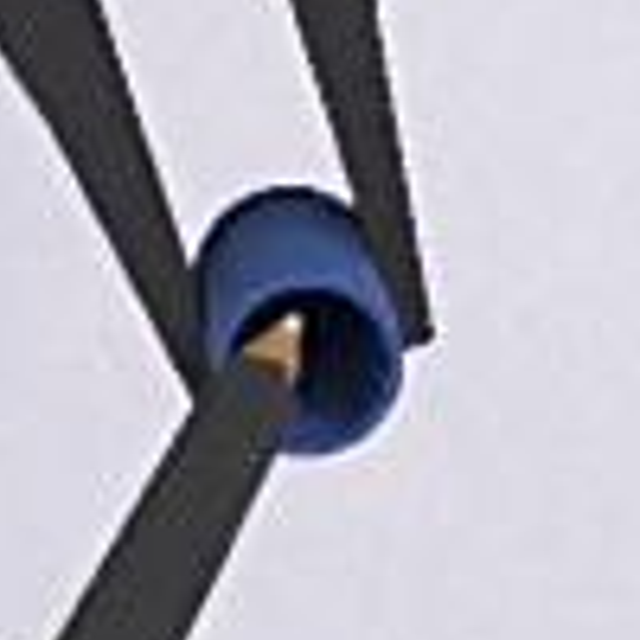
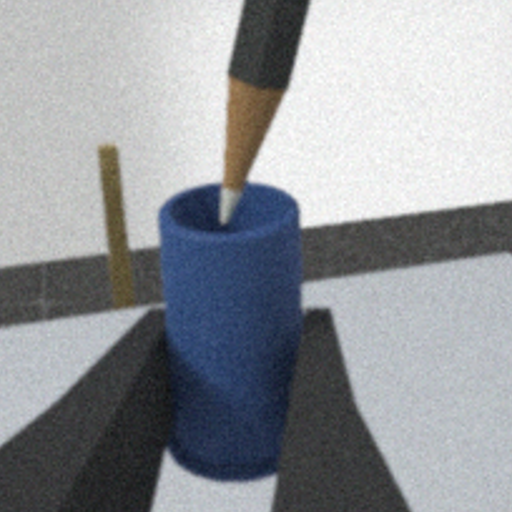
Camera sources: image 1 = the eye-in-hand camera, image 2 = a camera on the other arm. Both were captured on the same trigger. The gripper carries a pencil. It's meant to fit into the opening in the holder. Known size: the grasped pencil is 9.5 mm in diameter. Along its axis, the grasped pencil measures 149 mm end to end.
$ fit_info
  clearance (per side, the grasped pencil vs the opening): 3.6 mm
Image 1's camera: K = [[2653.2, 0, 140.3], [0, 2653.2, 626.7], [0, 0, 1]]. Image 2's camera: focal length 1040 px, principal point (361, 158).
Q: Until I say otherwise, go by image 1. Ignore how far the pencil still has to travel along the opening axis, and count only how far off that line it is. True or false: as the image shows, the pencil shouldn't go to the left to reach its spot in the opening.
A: True
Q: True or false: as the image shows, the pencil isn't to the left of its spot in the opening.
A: False
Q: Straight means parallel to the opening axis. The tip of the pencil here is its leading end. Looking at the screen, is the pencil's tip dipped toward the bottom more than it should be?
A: No
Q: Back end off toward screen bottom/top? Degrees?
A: Toward screen bottom, 7°
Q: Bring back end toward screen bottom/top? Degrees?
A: Toward screen top, 7°
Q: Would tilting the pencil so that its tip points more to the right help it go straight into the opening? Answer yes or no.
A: no
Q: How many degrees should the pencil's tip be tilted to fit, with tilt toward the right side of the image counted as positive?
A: -13°
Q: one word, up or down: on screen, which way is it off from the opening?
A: up
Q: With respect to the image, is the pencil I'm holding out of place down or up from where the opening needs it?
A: up
